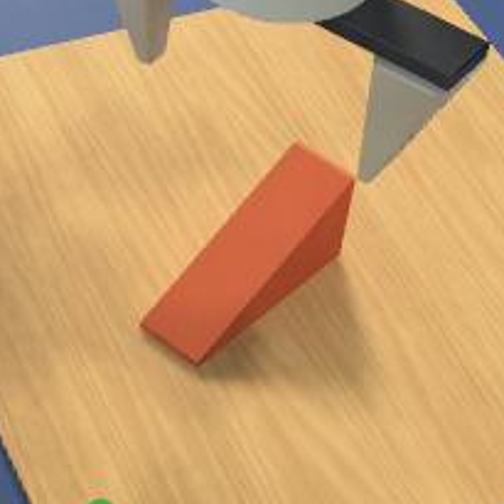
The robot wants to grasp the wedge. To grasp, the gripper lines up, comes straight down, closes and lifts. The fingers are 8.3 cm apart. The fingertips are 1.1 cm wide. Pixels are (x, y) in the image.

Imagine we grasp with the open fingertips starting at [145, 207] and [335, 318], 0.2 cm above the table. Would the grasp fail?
No
